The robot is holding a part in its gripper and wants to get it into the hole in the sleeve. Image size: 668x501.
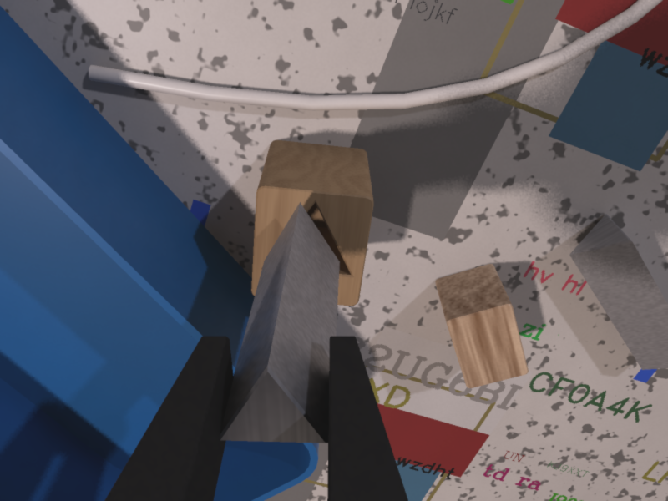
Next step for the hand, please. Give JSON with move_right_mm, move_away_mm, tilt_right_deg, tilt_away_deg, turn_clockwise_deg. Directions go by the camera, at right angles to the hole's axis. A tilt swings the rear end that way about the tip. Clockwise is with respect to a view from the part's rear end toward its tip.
{"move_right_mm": 2.6, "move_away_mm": 6.4, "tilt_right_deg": 2, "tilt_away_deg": -1, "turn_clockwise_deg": 6}
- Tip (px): [301, 241]
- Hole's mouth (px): [310, 249]
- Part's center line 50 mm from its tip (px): [279, 368]
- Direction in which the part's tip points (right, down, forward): [0.03, -0.49, 0.87]
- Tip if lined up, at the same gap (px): [309, 262]
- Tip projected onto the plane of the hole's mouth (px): [302, 229]
